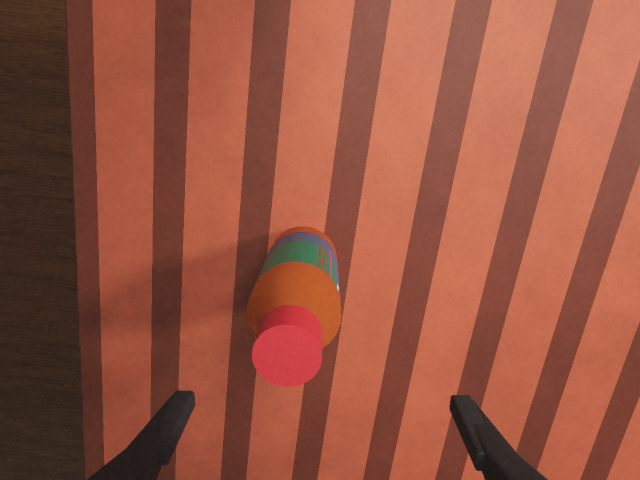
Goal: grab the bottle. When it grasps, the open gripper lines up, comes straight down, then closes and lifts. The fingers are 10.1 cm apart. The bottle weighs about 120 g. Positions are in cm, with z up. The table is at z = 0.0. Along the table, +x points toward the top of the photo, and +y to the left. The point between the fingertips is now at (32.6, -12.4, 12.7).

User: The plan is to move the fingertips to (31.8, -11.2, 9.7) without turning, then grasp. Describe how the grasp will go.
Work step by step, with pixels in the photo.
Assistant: Open fingertips: (191, 372) and (404, 375)
Their height above the table: 9.7 cm
Way in: clear.
Between the pads: nothing. They close 0.6 cm to the side of it.
Answer: The fingers miss it, and close on air.

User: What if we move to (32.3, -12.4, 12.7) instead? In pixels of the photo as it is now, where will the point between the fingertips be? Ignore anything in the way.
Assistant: (322, 407)

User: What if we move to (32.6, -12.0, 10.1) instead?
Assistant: (315, 363)
